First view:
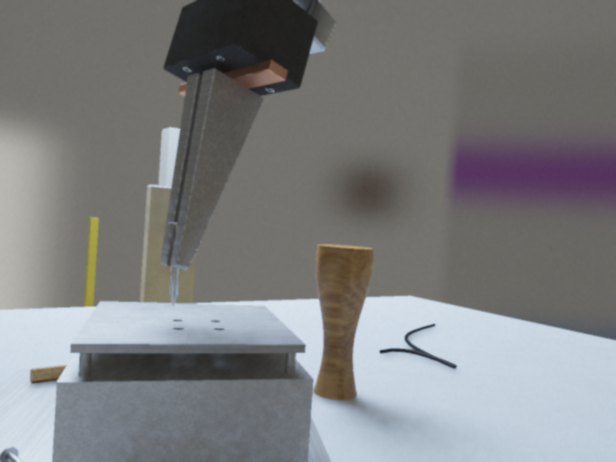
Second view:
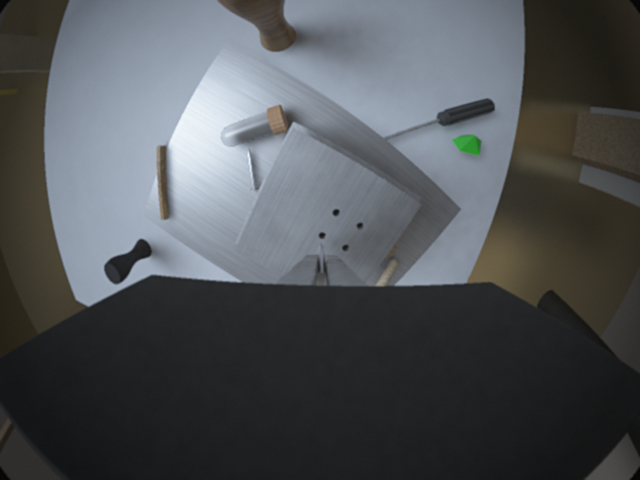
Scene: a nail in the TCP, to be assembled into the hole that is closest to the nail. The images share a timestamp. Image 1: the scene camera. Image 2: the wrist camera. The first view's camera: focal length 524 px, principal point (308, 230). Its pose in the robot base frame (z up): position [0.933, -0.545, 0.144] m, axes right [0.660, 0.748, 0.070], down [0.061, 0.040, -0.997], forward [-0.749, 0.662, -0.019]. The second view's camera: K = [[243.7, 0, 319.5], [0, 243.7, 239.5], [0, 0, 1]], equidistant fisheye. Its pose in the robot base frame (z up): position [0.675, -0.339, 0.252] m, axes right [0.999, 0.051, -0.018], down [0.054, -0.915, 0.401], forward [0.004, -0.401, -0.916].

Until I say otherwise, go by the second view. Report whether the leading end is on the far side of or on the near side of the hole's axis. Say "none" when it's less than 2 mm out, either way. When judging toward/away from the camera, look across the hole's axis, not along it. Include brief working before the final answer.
The second view: leading end at (321, 243), hole at (322, 235)
The first view: leading end at (173, 305), hole at (177, 320)
Let g be the gap along the axis, d the offset away from the second view's camera, and s the offset to the right in the second view
s ≈ -0.4 mm
In the second view it looks 5.9 mm out along the axis: 0.38 g + 0.92 d = 5.9
In the first view it looks 7.7 mm out along the axis: 0.98 g - 0.1 d - 0.17 s = 7.7
Solving: g = 8.1 mm, d = 3.1 mm
So: far side

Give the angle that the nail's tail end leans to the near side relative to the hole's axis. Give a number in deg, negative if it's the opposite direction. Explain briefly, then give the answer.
Leading end at (321, 243)
30 mm back along its center line: (321, 265)
If it were straight, that would be at (320, 264)
The difference has a component of 1.0 px to the far side
At about 1.44 px/mm, that's 1.0 / 1.44 = 0.7 mm
Its tail end leans asin(0.7 / 30) = 1° that way, so its leading end points to the near side
So: -1

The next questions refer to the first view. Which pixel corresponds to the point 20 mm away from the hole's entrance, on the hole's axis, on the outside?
(180, 283)

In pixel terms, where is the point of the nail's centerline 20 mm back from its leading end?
(175, 268)

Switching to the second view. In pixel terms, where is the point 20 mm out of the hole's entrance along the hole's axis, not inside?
(322, 247)

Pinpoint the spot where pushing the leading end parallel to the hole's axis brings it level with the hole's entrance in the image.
(321, 239)

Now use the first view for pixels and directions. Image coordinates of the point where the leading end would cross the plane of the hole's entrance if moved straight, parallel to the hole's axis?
(172, 320)
